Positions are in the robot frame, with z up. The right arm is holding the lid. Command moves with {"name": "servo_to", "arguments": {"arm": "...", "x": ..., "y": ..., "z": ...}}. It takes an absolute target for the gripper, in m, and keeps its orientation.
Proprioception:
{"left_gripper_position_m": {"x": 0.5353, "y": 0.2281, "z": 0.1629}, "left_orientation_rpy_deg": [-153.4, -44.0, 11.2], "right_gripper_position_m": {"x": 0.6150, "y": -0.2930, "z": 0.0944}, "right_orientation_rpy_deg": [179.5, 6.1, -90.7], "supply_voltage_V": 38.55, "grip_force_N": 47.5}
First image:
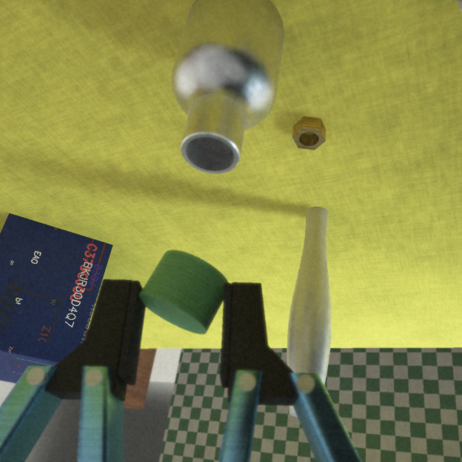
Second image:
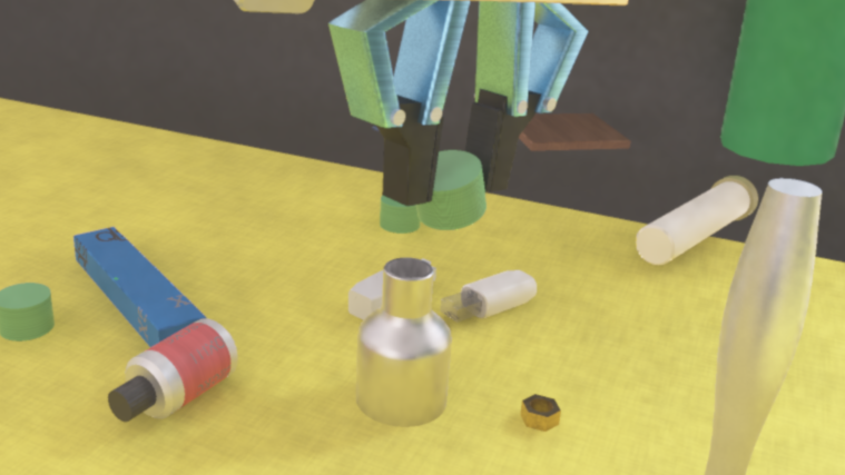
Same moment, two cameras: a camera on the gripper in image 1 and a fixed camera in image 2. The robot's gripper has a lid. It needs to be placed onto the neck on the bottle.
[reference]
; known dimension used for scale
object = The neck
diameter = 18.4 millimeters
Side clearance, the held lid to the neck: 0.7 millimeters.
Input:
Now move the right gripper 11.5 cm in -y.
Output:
{"name": "servo_to", "arguments": {"arm": "right", "x": 0.6150, "y": -0.4080, "z": 0.0944}}
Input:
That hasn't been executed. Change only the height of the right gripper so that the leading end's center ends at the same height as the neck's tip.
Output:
{"name": "servo_to", "arguments": {"arm": "right", "x": 0.6150, "y": -0.2930, "z": 0.0641}}
